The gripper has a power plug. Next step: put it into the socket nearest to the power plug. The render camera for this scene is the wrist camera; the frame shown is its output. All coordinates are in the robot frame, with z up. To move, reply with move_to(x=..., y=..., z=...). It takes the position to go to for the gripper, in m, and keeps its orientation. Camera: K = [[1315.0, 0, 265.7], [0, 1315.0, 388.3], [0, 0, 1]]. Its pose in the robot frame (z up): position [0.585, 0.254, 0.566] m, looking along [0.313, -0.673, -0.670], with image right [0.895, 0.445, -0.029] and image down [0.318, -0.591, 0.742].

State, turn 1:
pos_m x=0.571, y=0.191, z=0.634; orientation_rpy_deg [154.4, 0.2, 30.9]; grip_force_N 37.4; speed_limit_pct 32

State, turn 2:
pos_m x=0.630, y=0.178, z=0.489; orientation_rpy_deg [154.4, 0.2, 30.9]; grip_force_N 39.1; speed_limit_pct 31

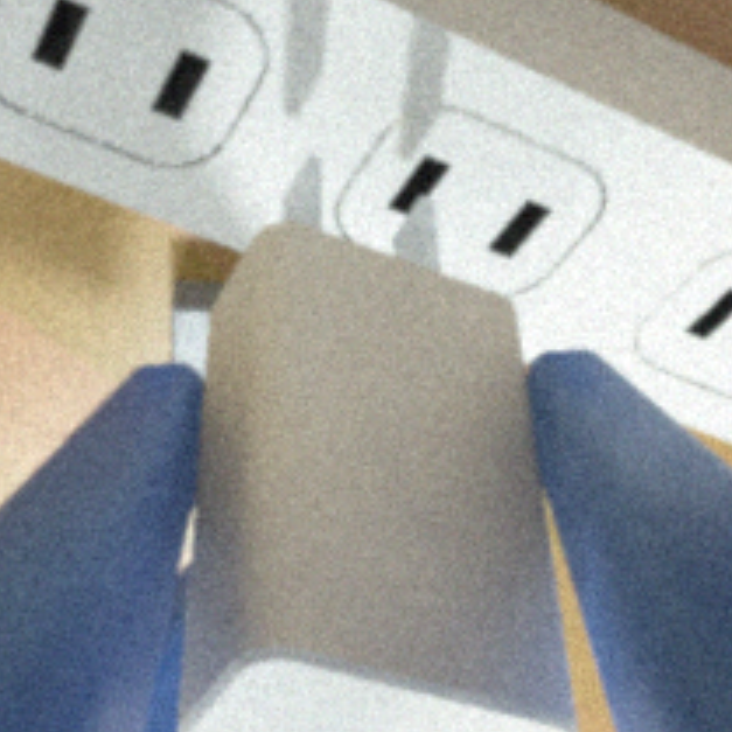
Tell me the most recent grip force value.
39.1 N
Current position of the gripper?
x=0.630, y=0.178, z=0.489
